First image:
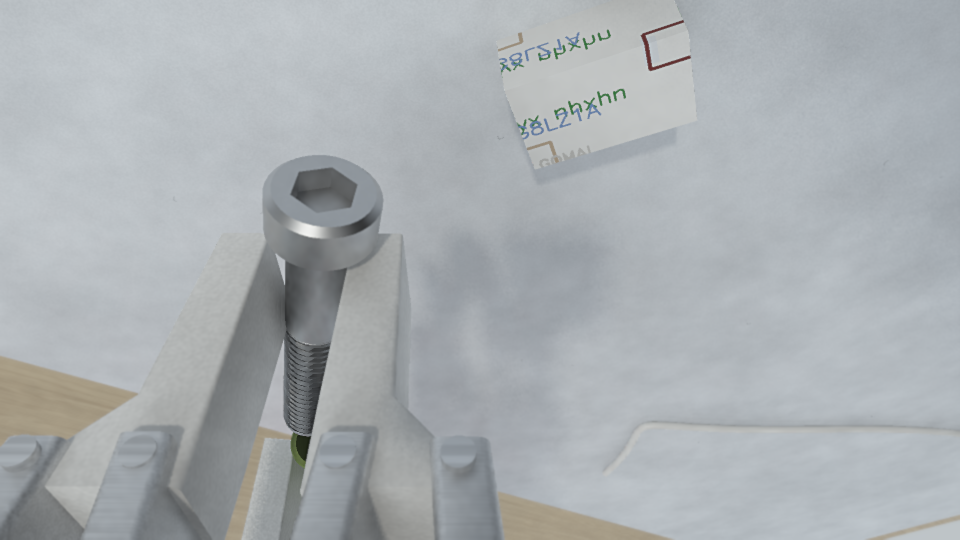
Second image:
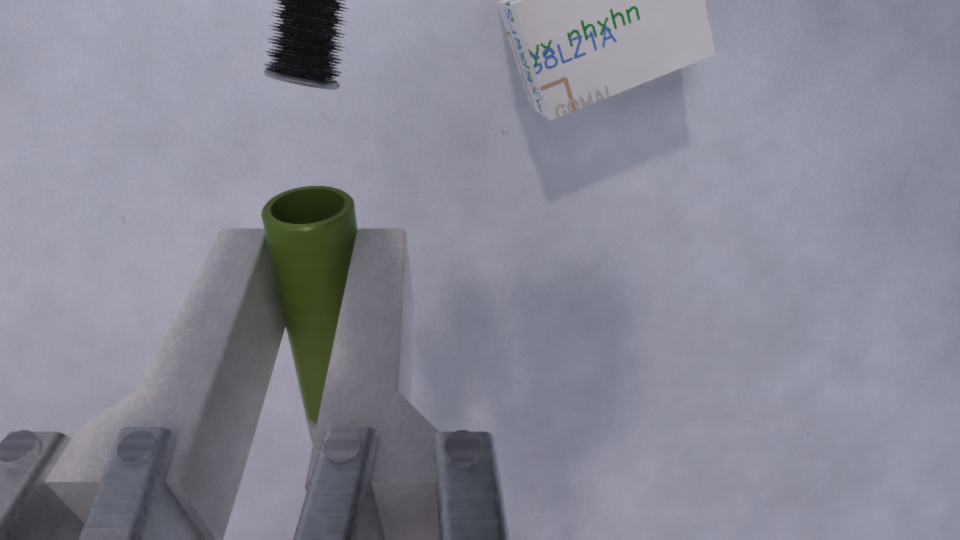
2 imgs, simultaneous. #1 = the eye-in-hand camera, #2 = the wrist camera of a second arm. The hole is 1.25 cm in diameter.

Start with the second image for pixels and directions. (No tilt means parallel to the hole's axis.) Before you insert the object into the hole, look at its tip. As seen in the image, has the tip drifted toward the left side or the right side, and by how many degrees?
The left side, 16 degrees
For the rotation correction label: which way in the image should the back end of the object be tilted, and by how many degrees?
Left, 16°
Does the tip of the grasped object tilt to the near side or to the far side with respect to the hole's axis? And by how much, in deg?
13° to the near side
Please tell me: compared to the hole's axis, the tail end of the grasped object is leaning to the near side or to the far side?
far side
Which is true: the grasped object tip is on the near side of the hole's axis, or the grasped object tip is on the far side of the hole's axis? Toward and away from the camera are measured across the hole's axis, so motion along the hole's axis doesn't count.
far side
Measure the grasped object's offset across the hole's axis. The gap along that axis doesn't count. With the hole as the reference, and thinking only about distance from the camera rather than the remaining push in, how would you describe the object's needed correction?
Closer to the camera
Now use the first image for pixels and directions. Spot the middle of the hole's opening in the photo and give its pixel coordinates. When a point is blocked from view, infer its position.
(319, 440)
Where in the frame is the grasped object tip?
(309, 414)
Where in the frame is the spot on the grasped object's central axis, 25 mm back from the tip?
(313, 358)
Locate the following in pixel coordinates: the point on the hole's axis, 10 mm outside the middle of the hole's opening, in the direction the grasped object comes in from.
(310, 432)
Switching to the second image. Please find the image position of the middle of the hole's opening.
(307, 205)
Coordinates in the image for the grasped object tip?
(301, 82)
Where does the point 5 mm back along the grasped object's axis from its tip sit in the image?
(305, 49)
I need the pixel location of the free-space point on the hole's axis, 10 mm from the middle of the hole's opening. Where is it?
(298, 151)
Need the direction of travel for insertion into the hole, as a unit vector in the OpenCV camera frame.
[0.00, 0.82, 0.57]
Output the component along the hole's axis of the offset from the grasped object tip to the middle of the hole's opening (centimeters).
2.09
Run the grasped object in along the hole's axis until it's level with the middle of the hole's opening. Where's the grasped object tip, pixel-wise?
(320, 199)
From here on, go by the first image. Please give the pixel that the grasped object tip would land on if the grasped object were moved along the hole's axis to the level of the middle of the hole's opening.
(327, 433)
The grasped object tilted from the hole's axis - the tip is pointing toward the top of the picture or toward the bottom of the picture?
down
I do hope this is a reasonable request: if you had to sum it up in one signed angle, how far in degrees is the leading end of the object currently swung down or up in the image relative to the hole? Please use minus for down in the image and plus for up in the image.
-15°
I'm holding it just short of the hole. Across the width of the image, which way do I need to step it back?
To the left.
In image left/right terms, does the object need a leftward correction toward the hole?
Yes
